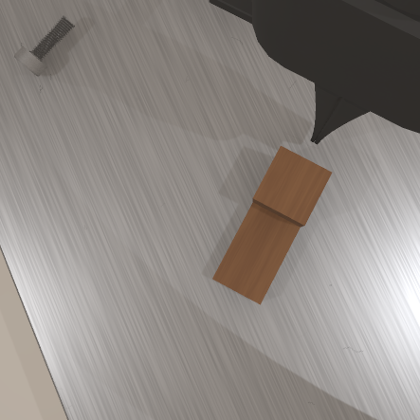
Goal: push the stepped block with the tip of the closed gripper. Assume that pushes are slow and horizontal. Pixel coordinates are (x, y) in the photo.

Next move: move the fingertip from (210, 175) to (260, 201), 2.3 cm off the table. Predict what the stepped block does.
It slides along with almost no turn.
